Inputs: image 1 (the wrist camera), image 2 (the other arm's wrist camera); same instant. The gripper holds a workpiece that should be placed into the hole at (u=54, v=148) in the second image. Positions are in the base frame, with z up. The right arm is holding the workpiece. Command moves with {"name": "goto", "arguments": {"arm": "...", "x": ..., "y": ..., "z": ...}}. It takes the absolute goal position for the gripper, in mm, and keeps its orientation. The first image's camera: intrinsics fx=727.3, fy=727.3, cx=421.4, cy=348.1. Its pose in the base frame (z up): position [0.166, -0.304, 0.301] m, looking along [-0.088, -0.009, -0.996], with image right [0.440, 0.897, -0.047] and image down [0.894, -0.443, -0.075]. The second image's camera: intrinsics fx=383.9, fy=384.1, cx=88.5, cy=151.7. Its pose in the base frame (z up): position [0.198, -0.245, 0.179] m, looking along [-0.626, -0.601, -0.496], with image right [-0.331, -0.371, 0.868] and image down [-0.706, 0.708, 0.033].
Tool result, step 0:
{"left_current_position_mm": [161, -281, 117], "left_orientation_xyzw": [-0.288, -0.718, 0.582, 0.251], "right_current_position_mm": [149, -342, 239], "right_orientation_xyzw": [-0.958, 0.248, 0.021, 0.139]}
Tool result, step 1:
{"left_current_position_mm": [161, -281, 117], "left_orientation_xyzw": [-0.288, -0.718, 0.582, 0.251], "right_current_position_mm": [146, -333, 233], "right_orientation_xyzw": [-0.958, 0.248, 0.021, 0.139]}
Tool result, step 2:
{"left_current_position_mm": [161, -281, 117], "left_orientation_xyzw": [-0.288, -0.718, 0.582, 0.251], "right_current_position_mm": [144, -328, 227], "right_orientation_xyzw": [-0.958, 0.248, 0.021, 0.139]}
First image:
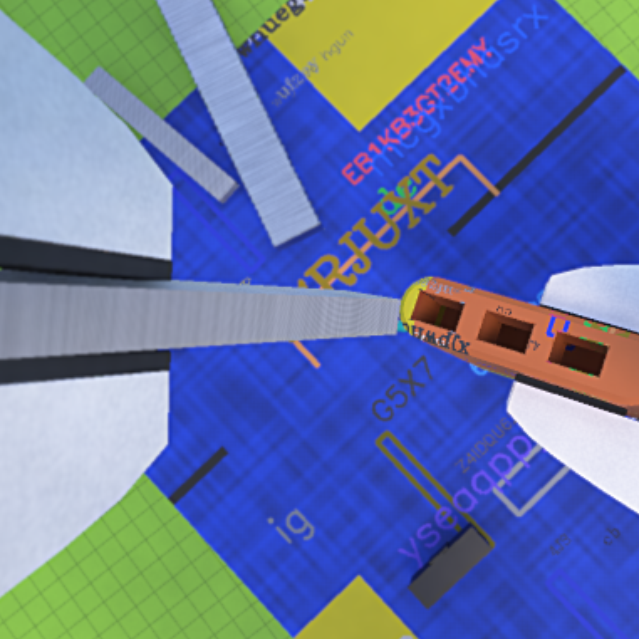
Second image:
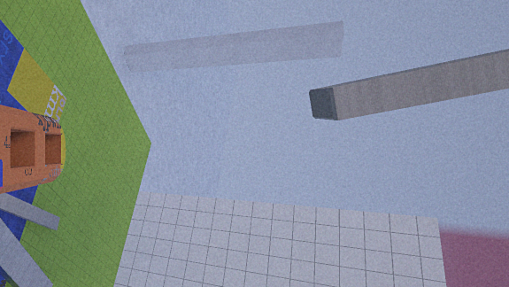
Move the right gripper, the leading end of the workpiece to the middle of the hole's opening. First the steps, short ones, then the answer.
Now at [144, -328, 227]
Move by [-2, 12, -54]
x: 144 - 2 = 142
y: -328 + 12 = -316
z: 227 - 54 = 173
=> {"name": "goto", "arguments": {"arm": "right", "x": 142, "y": -316, "z": 173}}
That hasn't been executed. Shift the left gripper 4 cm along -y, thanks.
{"name": "goto", "arguments": {"arm": "left", "x": 161, "y": -321, "z": 117}}
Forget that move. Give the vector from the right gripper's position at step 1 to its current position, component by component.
[-2, 5, -6]
